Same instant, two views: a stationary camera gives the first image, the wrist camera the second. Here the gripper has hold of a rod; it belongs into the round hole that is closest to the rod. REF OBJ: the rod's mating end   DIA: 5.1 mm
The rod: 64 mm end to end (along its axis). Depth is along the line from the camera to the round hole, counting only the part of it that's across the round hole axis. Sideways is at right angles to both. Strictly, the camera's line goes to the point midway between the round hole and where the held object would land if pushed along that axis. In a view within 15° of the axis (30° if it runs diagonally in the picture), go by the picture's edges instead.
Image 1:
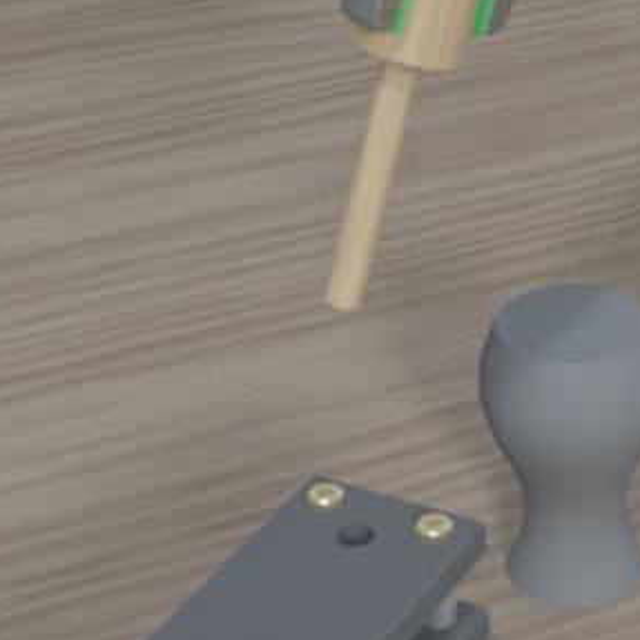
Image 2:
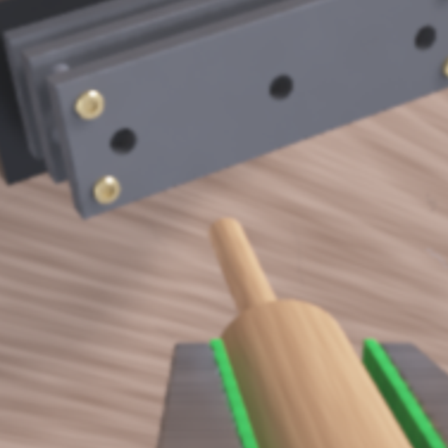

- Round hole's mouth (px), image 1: x=355, y=534
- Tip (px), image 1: x=341, y=307
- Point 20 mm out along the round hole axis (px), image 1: x=344, y=421
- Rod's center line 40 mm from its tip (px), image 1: x=411, y=21
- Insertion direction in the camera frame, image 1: [0.01, 0.85, 0.52]
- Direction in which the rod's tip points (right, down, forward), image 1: [-0.27, 0.91, 0.32]
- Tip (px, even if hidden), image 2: x=224, y=231
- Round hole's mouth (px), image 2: x=123, y=141
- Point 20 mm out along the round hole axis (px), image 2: x=169, y=186
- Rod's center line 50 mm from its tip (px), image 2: x=314, y=437
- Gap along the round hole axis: 3.90 cm
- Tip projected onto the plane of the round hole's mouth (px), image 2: x=123, y=135
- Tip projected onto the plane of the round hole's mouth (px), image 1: x=362, y=538
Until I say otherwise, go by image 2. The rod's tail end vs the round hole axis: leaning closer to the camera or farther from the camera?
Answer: Closer
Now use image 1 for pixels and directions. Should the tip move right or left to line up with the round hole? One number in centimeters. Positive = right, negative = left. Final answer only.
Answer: -0.09
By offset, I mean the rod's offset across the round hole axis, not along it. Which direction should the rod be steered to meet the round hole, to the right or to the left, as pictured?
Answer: It should be steered to the left.
